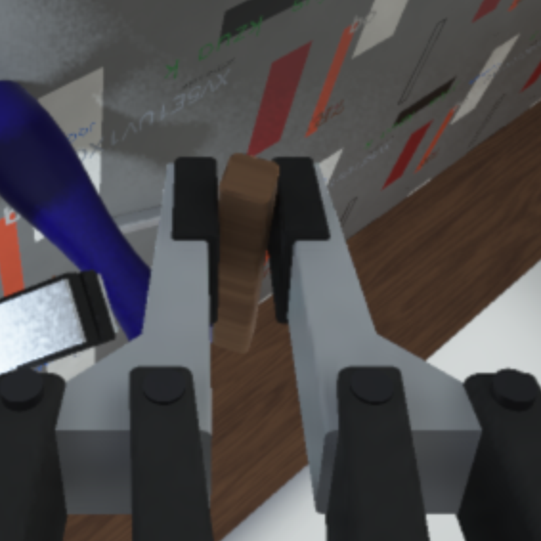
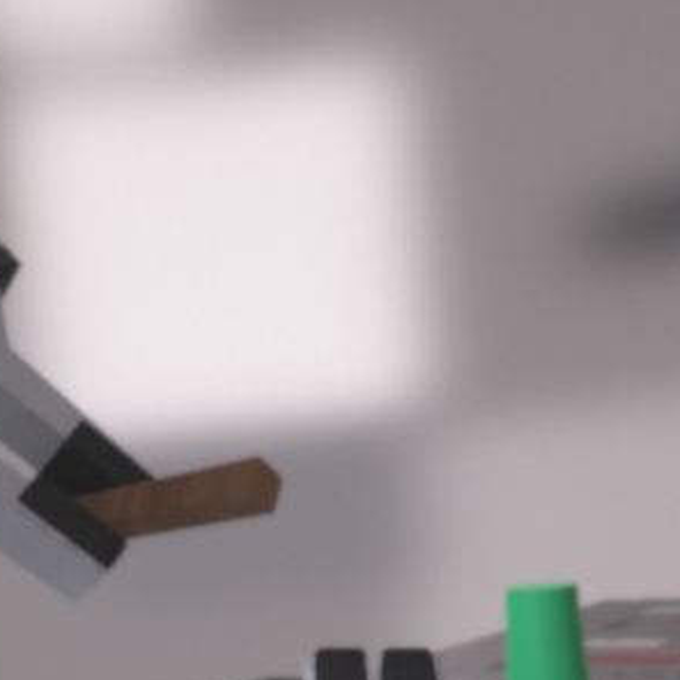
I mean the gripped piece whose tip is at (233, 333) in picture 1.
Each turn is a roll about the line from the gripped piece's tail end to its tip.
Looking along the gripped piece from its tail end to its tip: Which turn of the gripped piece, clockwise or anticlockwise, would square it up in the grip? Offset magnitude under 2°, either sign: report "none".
anticlockwise
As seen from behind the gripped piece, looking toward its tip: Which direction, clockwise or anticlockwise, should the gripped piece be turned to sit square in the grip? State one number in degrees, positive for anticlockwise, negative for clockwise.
18
